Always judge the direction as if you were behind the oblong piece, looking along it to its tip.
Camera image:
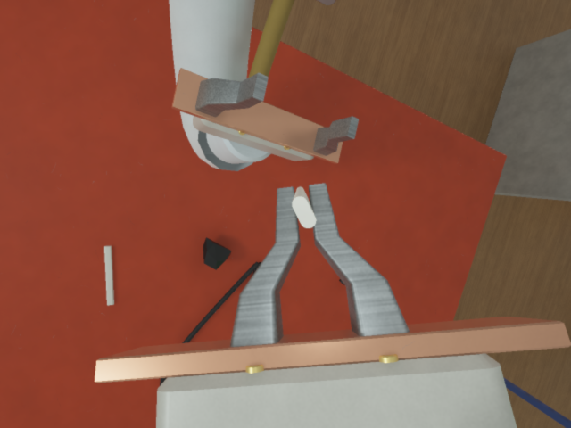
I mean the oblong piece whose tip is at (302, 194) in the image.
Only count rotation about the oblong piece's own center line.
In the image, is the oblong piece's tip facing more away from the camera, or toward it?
away

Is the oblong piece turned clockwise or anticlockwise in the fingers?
anticlockwise
